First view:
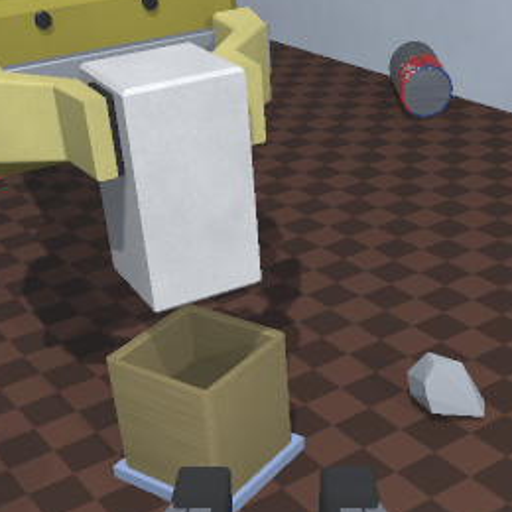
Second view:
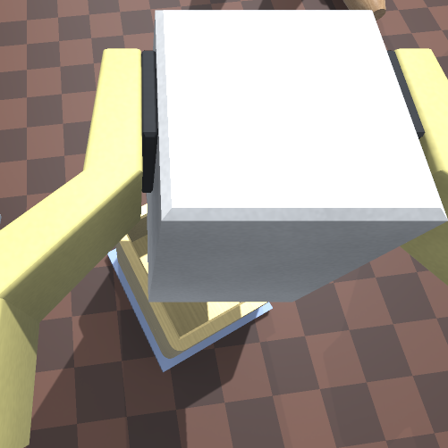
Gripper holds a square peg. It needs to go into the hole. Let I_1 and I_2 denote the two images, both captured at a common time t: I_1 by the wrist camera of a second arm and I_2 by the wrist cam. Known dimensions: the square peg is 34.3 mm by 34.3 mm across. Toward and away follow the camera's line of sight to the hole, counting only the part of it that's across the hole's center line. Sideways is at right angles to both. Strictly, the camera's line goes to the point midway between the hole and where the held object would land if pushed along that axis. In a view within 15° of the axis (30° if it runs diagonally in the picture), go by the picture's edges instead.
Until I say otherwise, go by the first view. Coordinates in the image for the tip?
(186, 277)
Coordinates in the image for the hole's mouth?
(196, 346)
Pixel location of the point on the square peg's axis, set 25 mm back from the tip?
(176, 200)
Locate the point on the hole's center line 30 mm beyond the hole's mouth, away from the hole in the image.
(185, 261)
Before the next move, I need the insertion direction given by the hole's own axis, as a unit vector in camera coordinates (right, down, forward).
[0.06, 0.82, 0.58]
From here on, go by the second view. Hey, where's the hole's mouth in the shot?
(201, 251)
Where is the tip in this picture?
(213, 232)
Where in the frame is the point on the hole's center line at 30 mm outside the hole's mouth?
(217, 220)
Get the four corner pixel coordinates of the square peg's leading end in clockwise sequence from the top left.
(150, 176), (265, 176), (284, 297), (153, 297)
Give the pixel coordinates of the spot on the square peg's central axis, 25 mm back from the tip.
(231, 198)
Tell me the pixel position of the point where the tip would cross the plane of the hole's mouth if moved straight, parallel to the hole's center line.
(201, 256)
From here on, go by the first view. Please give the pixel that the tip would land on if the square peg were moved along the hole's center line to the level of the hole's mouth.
(195, 344)
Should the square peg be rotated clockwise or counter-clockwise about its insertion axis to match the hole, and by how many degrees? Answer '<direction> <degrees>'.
counter-clockwise 27
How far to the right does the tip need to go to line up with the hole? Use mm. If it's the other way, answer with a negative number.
0.3
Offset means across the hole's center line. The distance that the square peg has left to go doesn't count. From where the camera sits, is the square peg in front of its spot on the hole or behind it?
behind
